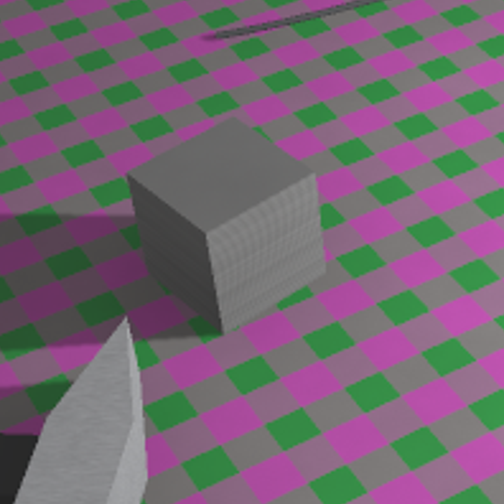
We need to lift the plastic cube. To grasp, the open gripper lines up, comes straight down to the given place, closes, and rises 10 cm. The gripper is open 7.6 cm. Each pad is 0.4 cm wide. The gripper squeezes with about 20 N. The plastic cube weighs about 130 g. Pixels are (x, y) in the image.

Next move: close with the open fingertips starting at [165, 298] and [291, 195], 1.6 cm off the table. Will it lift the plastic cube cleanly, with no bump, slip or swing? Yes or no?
Yes
